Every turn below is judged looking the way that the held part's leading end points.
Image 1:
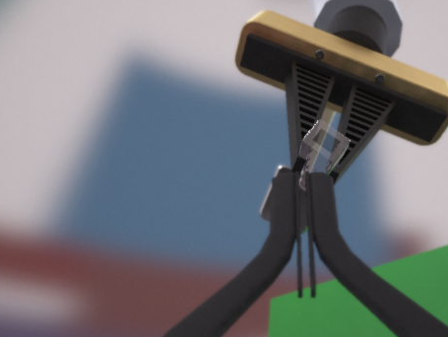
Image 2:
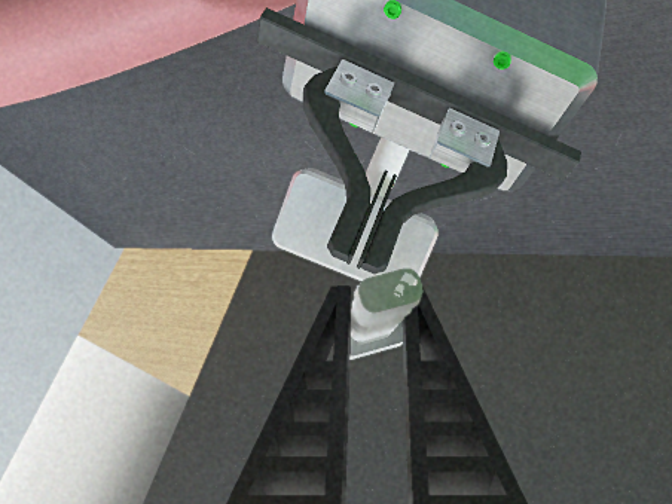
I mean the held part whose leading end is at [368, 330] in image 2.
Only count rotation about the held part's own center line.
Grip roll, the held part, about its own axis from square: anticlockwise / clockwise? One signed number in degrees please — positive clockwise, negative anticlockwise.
-16.0
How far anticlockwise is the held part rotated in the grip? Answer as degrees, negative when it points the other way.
16.0
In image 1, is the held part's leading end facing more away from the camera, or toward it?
Toward
